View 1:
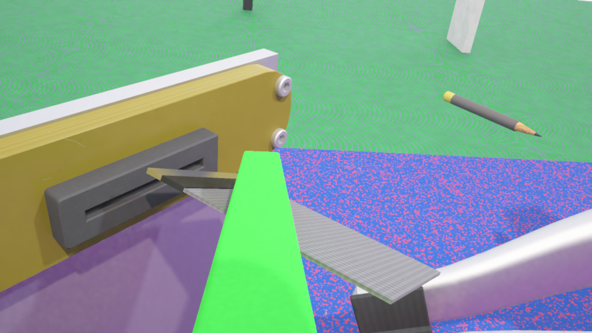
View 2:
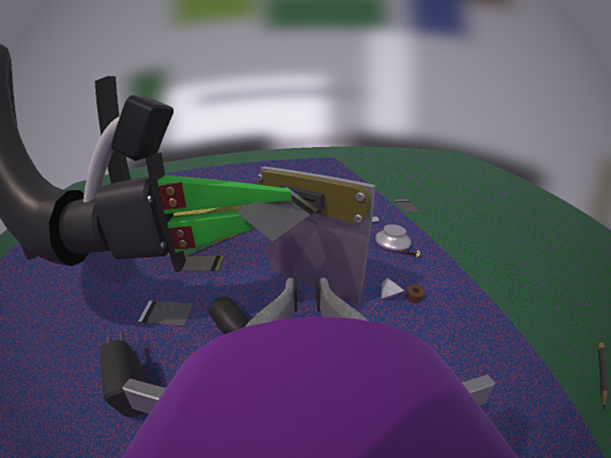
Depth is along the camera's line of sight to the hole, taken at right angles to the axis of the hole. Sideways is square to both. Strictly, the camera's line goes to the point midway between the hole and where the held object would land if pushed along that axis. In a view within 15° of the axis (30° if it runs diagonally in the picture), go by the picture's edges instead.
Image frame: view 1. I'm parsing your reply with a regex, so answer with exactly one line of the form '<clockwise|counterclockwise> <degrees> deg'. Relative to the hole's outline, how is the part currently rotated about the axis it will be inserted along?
clockwise 26 deg
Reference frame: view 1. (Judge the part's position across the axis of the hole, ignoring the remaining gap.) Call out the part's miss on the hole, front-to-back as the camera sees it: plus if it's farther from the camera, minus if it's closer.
+3 mm
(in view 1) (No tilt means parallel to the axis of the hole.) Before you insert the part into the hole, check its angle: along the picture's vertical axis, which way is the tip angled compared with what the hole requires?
Down
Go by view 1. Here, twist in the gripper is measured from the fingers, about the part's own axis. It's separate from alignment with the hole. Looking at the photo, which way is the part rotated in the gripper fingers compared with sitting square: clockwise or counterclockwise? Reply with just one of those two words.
clockwise
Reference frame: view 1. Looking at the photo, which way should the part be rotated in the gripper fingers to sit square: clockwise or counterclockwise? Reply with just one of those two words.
counterclockwise
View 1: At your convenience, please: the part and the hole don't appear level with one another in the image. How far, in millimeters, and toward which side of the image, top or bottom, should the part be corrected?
Toward the bottom, 8 mm
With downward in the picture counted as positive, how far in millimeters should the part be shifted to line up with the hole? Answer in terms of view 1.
+8 mm
